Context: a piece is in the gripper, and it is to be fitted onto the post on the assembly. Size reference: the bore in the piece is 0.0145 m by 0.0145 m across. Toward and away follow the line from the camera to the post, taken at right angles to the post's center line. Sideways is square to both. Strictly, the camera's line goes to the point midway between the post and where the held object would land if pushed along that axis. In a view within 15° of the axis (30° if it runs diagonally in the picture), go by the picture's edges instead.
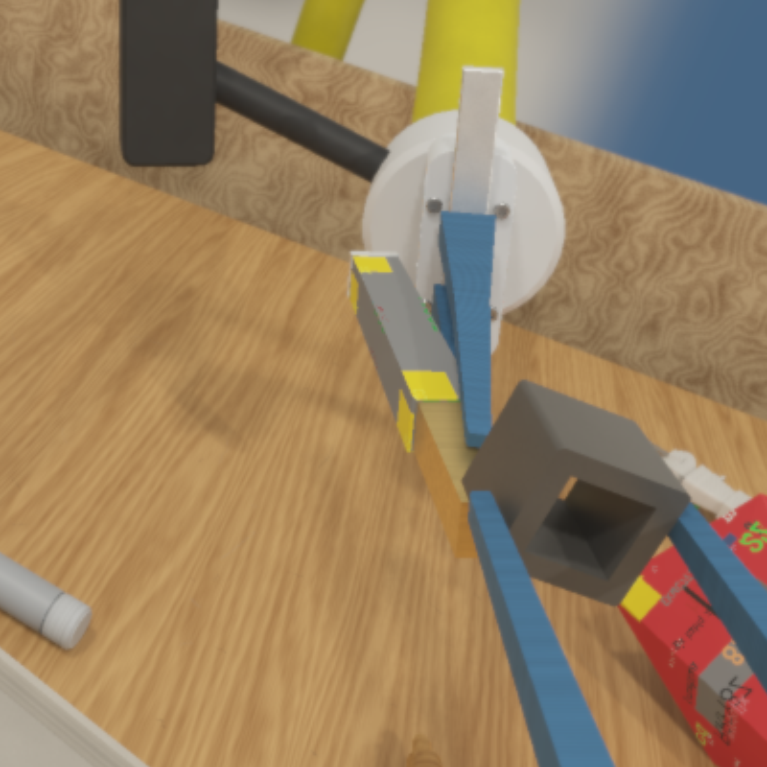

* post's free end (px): (490, 530)
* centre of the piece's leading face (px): (547, 452)
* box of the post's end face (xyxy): [455, 502, 526, 558]
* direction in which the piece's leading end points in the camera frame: [0.01, -0.34, 0.94]
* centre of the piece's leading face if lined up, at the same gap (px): (491, 532)
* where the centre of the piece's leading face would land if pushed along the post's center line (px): (546, 450)
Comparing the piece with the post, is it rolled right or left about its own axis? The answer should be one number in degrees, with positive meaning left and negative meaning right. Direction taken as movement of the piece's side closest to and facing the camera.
-21
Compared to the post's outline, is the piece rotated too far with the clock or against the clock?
with
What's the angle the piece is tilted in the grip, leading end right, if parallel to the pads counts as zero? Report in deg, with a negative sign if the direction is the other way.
0
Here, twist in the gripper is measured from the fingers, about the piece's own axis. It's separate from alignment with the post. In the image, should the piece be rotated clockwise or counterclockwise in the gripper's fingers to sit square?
counterclockwise
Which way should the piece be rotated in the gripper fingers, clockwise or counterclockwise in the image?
Counterclockwise
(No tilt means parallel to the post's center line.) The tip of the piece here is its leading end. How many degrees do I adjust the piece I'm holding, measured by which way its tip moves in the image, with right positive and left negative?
-2°
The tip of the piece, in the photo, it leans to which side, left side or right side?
right
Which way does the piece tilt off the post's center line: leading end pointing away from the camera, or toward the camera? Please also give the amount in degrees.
toward, 2°
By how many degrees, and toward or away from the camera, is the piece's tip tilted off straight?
2 degrees, toward the camera.
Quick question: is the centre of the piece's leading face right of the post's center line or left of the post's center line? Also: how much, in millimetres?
right, 14.9 mm
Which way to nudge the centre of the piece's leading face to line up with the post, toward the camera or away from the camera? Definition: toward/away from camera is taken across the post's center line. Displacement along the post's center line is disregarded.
away
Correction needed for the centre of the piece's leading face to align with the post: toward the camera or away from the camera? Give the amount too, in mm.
away, 9.8 mm
